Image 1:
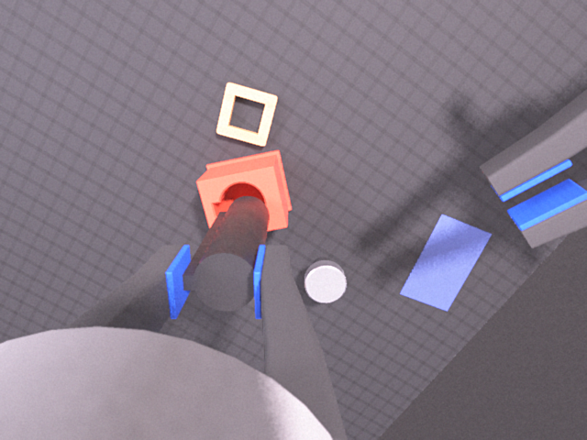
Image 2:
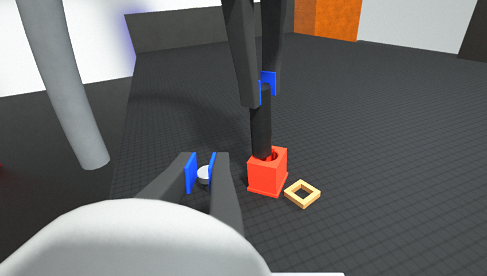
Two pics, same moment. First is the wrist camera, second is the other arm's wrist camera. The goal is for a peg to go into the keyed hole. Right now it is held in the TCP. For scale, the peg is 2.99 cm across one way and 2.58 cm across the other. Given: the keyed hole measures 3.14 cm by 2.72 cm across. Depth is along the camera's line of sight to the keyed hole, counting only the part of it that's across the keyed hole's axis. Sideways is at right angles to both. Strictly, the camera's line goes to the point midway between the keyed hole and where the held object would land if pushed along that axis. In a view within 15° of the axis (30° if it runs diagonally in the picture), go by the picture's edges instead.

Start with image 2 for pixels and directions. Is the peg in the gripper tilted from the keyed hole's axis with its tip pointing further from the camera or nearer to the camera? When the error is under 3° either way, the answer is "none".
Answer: none

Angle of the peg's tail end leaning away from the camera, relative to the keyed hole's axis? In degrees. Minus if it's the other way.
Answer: 0

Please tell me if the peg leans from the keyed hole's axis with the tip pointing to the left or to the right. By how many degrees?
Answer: 0°

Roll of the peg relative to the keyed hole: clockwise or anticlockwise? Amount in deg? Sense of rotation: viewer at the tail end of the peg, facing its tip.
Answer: 11° clockwise

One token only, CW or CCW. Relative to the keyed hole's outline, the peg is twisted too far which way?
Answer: CW

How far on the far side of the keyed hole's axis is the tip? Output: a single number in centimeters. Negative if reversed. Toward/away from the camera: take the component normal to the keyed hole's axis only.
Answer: 0.0
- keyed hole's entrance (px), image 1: (242, 205)
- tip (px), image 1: (248, 216)
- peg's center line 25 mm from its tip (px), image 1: (243, 230)
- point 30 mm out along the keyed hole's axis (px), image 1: (236, 220)
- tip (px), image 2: (261, 152)
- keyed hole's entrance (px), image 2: (267, 154)
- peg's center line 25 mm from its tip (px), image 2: (261, 136)
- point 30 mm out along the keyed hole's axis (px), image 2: (266, 135)
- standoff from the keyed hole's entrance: 0.4 cm
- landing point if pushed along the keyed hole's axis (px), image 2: (262, 155)
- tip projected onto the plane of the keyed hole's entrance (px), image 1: (248, 214)

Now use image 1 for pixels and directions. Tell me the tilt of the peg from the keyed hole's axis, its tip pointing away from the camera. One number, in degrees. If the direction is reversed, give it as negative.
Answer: 0

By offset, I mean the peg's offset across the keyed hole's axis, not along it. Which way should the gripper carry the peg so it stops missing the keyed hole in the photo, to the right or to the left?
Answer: It should carry it to the left.
